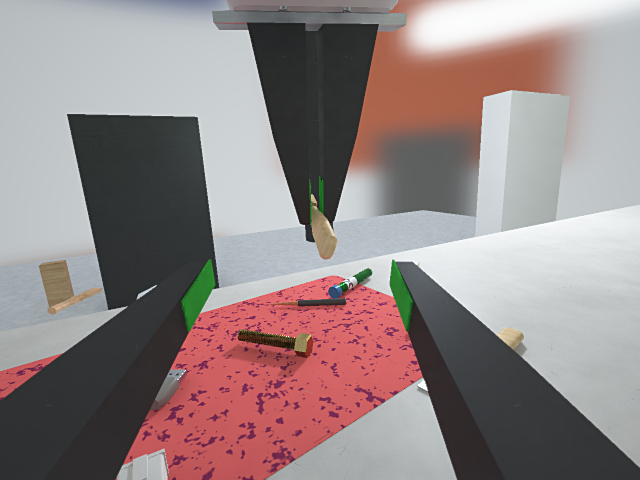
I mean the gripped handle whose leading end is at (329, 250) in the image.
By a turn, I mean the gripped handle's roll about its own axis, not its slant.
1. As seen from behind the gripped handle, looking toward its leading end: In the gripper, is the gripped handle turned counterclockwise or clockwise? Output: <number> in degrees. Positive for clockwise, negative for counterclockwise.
-19
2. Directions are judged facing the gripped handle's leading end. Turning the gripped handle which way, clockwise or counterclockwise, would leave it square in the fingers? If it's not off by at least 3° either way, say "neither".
Counterclockwise
